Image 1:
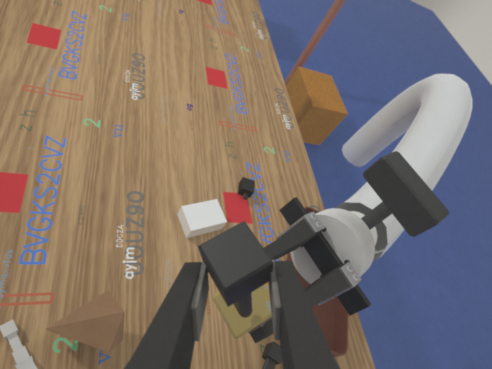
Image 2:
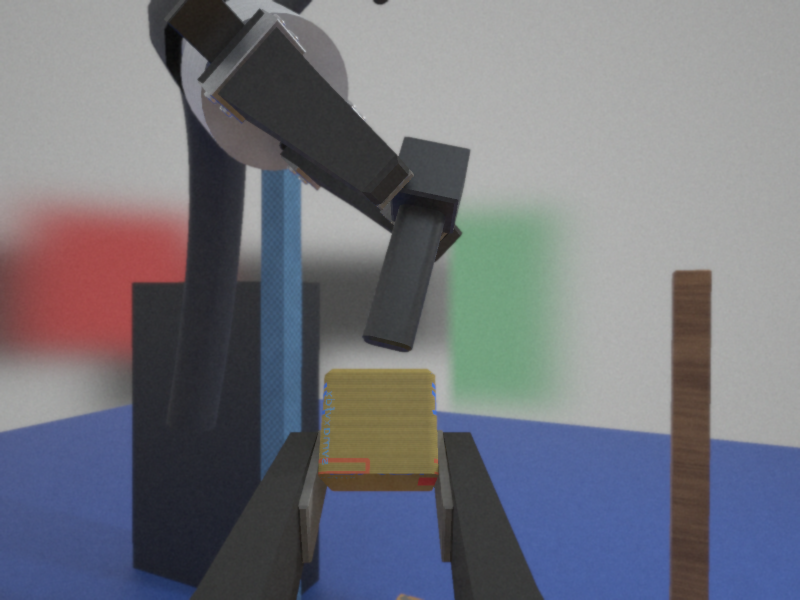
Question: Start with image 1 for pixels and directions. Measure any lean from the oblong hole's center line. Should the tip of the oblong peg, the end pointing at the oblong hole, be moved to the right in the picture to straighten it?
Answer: No

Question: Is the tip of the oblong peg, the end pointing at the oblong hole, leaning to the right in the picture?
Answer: Yes

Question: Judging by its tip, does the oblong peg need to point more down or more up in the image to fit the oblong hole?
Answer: up

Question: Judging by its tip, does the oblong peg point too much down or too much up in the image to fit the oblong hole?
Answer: down

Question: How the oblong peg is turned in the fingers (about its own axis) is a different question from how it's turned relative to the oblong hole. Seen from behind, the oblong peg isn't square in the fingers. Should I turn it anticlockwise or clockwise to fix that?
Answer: clockwise

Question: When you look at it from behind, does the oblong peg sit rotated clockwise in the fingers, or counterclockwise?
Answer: counterclockwise
